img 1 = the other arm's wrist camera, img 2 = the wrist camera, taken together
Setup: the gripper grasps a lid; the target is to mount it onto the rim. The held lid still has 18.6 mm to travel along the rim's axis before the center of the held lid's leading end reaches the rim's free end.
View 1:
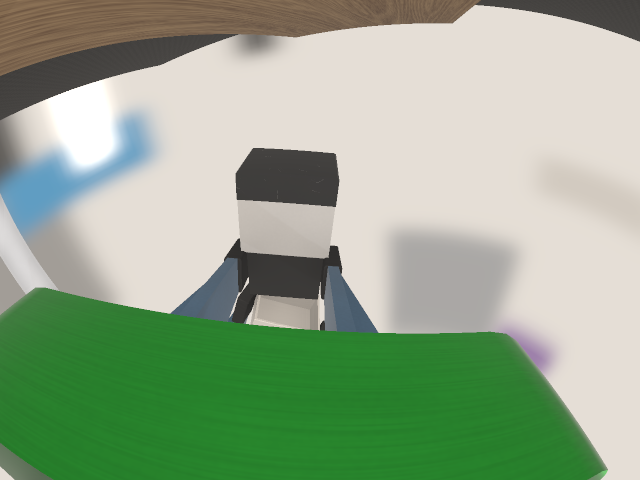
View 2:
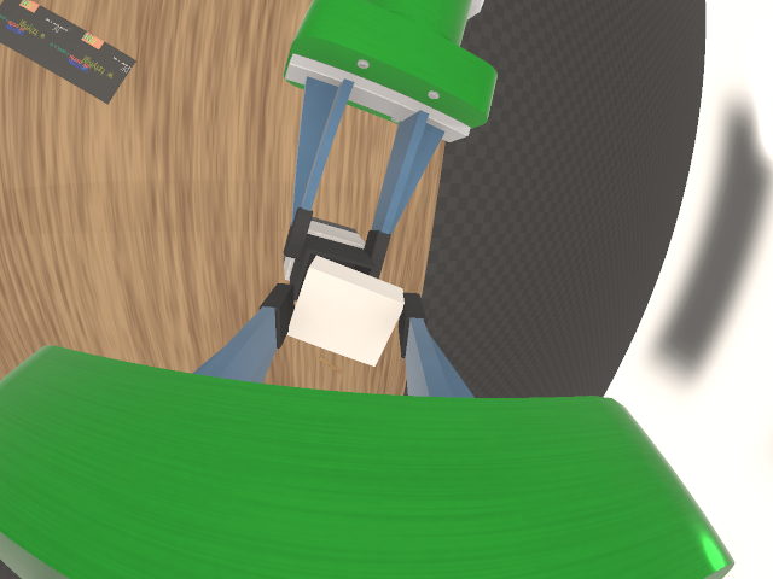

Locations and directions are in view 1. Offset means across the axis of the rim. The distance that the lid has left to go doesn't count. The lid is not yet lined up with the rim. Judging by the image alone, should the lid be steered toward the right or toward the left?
Toward the left
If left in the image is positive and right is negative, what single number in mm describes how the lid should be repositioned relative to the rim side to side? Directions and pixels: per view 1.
+1.9 mm
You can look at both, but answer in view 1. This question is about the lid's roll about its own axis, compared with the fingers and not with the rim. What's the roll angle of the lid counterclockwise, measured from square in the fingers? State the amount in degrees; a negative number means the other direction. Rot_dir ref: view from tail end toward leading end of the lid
-18.0
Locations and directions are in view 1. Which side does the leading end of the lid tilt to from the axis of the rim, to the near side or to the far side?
near side
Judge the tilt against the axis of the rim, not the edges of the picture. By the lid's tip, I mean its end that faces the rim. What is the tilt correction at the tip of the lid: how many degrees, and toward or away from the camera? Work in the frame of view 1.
2.6° away from the camera
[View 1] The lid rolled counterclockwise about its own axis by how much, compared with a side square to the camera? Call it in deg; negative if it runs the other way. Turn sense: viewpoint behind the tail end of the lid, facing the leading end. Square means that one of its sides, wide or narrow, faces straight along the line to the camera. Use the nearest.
-16.7
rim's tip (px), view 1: (286, 279)
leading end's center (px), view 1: (289, 306)
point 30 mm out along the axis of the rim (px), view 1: (285, 319)
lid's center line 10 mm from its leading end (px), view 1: (283, 317)
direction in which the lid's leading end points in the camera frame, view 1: [0.36, -0.73, -0.58]
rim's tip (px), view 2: (334, 283)
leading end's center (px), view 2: (347, 303)
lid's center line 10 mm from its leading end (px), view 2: (344, 314)
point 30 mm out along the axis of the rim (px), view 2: (347, 317)
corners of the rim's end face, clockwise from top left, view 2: (307, 248), (376, 266), (358, 314), (291, 300)
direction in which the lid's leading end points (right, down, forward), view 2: [0.00, -0.37, 0.93]
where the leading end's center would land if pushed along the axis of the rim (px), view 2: (338, 283)
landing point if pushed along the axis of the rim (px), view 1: (290, 280)
